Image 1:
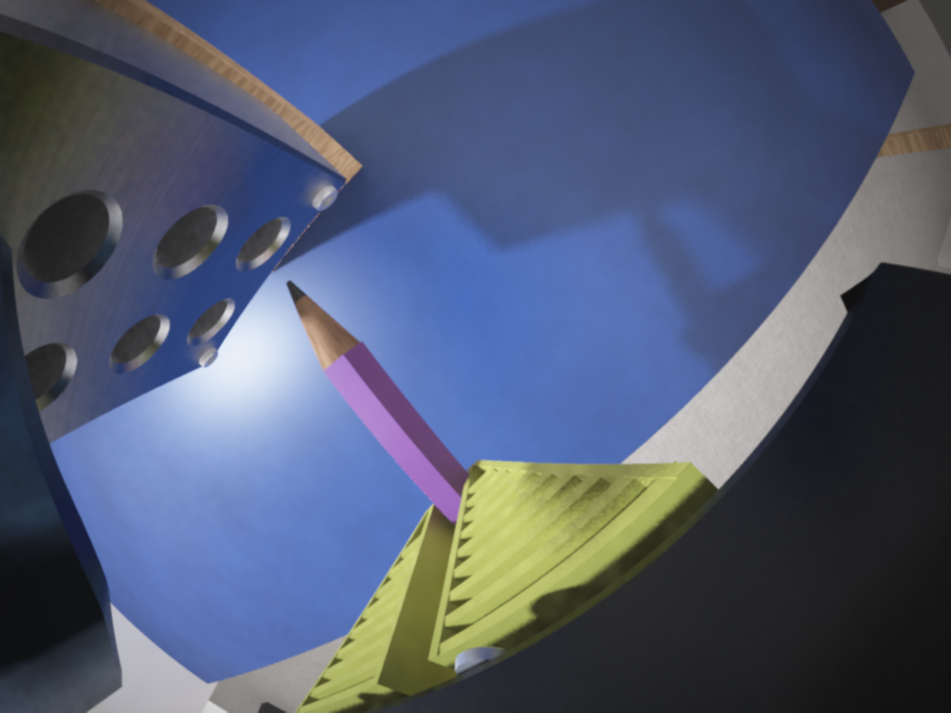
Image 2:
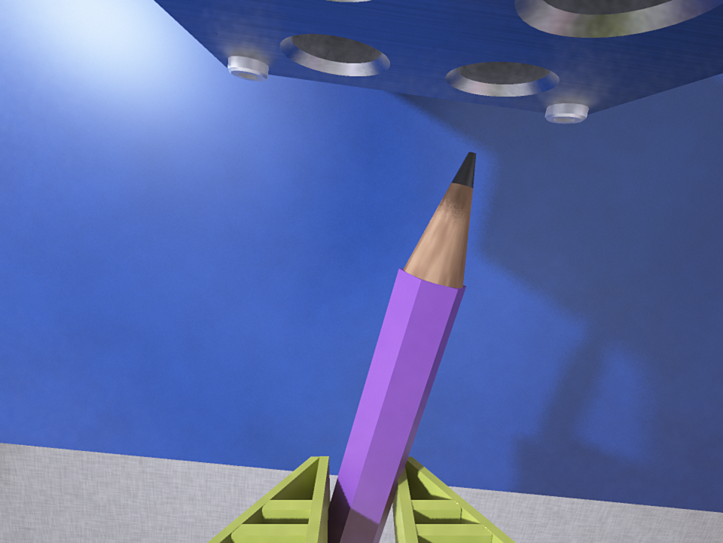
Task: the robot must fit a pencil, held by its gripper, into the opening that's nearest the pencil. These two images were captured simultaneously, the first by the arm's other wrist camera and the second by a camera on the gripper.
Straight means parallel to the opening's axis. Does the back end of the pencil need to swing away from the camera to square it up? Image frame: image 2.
Yes
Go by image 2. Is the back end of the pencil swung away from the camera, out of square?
No
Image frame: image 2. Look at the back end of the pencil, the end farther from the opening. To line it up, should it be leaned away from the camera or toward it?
Away
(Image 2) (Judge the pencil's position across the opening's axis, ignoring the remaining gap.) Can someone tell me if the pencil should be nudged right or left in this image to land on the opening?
It should be nudged right.
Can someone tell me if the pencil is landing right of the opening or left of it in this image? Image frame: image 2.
It's landing left of it.
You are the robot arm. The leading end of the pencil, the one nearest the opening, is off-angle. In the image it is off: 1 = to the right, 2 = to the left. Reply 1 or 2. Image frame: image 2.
1
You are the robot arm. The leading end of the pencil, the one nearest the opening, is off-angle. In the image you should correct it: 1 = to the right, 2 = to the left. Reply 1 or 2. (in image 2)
2
